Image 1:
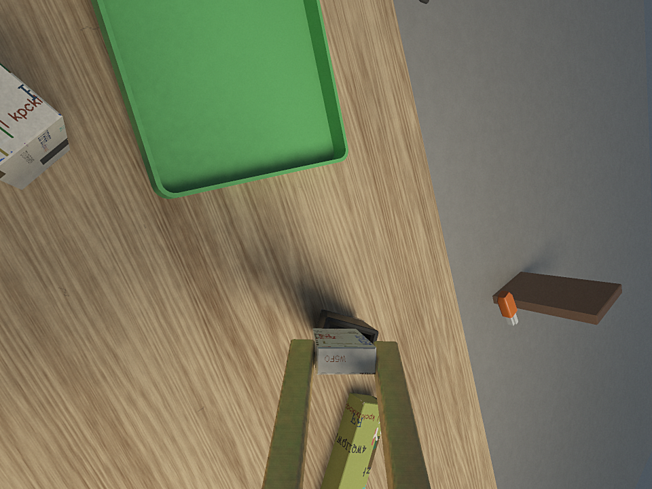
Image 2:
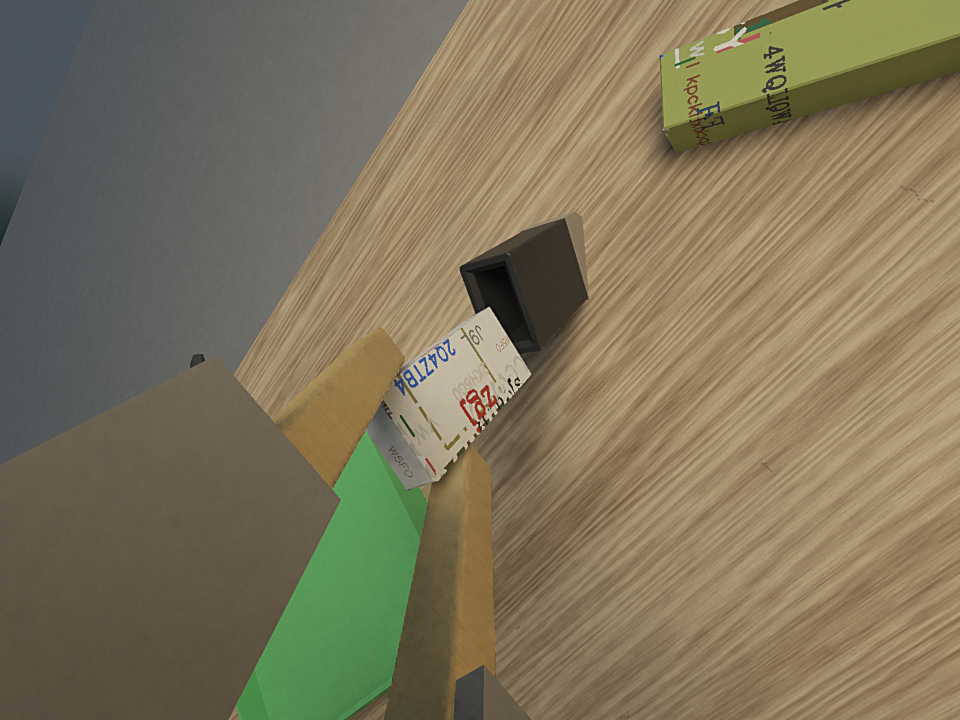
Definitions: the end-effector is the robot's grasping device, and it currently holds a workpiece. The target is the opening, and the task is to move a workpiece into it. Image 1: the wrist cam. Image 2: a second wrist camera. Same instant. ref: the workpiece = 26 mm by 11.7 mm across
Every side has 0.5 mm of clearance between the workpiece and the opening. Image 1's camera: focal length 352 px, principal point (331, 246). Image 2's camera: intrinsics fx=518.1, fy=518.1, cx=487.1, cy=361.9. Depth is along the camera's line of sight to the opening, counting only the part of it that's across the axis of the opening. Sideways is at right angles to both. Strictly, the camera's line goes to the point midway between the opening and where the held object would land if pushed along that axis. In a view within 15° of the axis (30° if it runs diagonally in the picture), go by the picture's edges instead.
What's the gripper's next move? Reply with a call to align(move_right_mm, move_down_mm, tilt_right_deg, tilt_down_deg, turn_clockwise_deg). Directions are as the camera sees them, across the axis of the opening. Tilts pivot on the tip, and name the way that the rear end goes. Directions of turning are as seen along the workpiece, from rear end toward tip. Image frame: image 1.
align(10.0, 2.5, 0, 0, 15)
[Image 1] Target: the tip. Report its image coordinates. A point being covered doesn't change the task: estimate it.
(334, 338)
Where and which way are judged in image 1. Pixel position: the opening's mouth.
(348, 339)
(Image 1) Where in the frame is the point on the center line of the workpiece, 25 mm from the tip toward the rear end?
(338, 346)
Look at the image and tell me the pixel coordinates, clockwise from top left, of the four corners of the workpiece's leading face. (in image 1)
(313, 329), (354, 329), (354, 347), (313, 347)
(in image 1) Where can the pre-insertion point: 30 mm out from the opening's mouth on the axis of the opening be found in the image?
(356, 349)
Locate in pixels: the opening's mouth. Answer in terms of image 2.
(499, 308)
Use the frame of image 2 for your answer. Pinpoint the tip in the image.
(498, 346)
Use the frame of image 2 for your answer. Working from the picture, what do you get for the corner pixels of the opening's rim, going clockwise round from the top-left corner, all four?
(471, 275), (502, 266), (527, 341), (496, 347)
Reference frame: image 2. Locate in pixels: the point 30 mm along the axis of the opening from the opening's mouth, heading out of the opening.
(455, 343)
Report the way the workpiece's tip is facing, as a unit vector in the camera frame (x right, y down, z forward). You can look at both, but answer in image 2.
[0.45, -0.42, 0.79]
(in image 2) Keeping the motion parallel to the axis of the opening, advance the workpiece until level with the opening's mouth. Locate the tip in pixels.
(509, 336)
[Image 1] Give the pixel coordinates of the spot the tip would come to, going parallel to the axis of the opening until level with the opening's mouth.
(332, 335)
